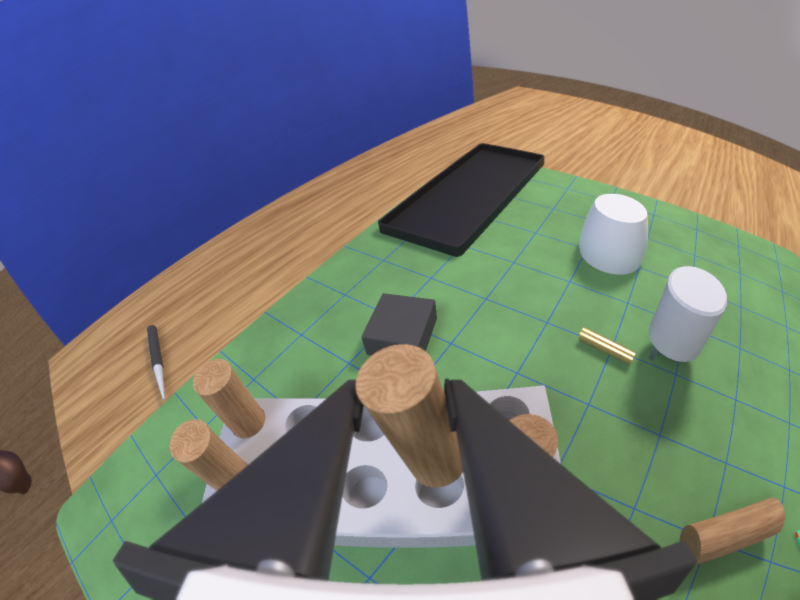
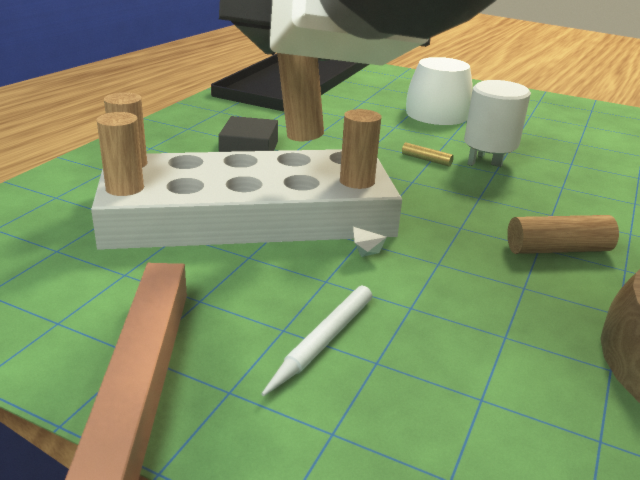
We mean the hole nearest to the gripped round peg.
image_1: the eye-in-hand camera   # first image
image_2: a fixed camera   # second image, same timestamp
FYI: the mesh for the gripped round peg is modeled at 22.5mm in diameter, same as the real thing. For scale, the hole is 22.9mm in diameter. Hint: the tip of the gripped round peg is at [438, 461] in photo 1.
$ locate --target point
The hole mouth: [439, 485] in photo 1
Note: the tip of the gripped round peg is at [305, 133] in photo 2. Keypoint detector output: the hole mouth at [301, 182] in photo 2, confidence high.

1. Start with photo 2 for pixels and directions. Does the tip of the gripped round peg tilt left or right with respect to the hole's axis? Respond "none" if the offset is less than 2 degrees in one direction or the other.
right

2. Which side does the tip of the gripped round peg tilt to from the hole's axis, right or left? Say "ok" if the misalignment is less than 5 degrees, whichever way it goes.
right

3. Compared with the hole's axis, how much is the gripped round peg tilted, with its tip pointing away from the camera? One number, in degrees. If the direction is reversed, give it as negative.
2

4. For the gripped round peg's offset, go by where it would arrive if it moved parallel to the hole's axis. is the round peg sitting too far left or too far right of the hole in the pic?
too far right

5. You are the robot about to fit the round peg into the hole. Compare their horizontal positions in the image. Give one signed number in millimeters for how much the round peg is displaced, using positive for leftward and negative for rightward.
-1 mm

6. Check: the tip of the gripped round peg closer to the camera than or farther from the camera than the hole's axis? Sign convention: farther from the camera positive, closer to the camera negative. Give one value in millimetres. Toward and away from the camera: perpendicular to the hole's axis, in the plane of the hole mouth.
-1

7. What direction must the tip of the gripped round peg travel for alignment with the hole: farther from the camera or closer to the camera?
farther
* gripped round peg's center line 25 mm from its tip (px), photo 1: [424, 434]
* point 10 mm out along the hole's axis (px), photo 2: [302, 167]
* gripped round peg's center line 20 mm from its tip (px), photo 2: [302, 101]
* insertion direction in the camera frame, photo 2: [-0.04, 0.86, 0.51]
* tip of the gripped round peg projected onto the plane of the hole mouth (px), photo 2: [303, 183]
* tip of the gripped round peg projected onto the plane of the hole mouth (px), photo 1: [442, 487]

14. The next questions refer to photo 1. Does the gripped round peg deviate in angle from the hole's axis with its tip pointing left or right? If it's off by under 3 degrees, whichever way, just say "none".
right
